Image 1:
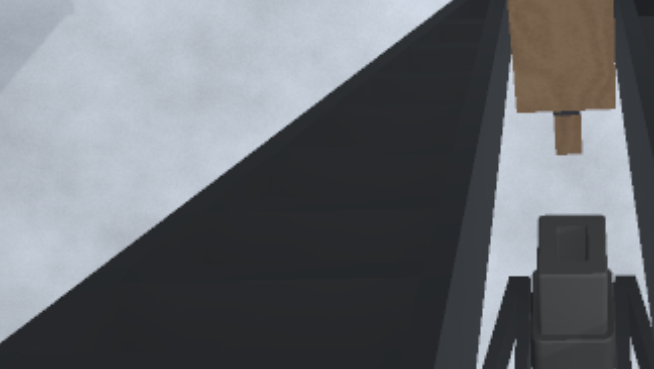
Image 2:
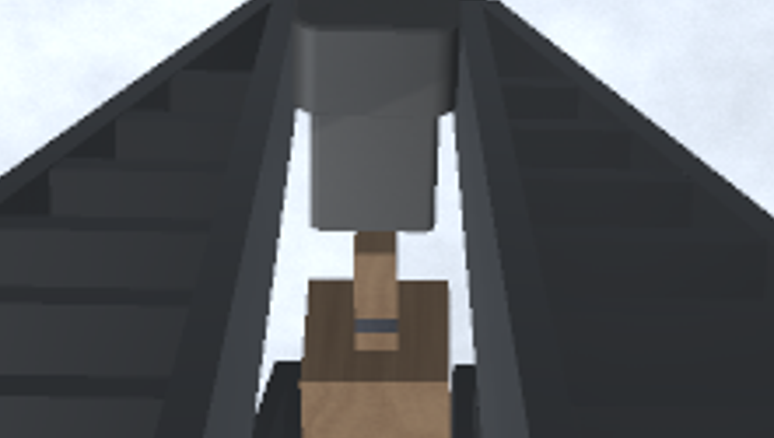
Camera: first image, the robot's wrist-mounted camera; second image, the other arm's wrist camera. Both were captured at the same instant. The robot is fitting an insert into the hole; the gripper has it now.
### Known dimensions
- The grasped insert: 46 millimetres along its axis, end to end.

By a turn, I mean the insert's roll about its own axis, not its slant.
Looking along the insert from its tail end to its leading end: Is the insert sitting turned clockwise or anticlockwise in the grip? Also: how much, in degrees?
0°
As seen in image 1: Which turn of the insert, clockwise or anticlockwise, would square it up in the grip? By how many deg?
0°
